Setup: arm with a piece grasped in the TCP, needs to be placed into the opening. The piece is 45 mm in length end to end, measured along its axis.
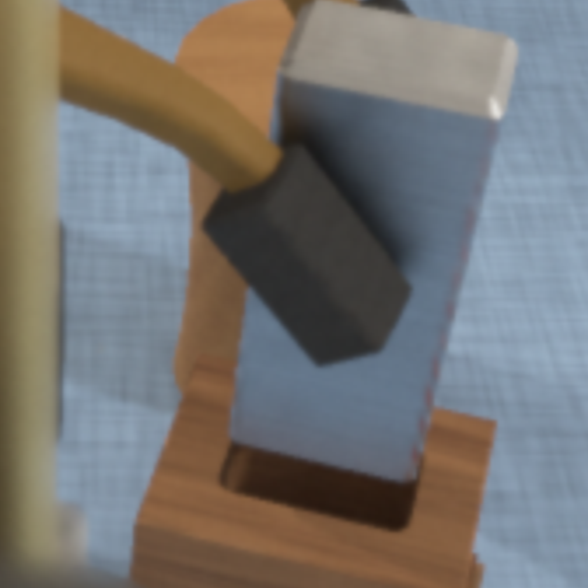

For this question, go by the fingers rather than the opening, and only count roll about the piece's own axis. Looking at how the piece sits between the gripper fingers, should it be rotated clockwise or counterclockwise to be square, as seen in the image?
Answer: Clockwise
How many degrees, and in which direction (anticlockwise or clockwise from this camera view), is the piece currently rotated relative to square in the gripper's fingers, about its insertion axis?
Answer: 9.7°, anticlockwise
